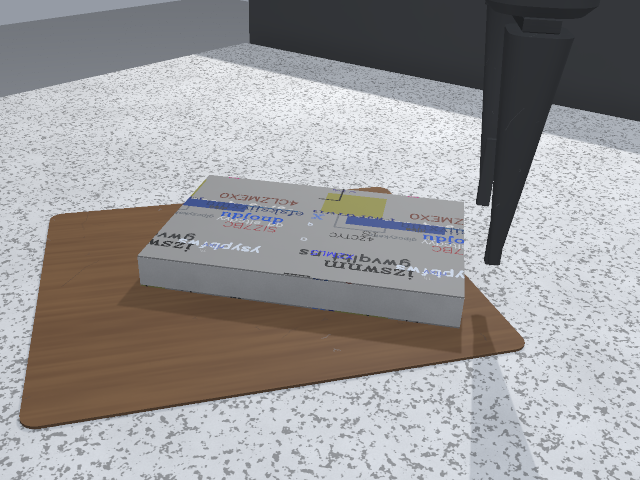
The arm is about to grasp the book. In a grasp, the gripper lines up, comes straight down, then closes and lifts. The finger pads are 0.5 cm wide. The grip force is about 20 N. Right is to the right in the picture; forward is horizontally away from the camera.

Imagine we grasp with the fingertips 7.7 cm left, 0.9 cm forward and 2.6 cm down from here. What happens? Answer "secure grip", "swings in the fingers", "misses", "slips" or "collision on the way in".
misses
